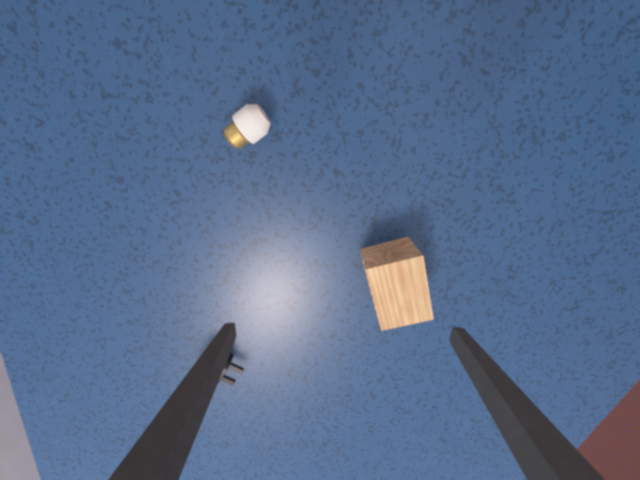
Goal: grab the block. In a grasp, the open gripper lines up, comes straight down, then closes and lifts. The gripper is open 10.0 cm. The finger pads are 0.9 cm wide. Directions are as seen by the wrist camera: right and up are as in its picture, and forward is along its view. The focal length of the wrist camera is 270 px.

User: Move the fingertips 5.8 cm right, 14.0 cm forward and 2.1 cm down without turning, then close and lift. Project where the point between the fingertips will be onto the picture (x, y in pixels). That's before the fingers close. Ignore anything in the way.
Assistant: (389, 304)

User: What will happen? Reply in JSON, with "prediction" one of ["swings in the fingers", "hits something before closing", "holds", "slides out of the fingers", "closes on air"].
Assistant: {"prediction": "holds"}

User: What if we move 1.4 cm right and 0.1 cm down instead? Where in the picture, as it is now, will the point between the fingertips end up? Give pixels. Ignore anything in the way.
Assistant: (373, 332)

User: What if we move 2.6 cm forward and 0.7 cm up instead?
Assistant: (338, 303)

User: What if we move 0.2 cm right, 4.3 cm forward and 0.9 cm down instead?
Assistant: (339, 321)

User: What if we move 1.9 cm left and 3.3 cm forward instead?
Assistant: (306, 312)
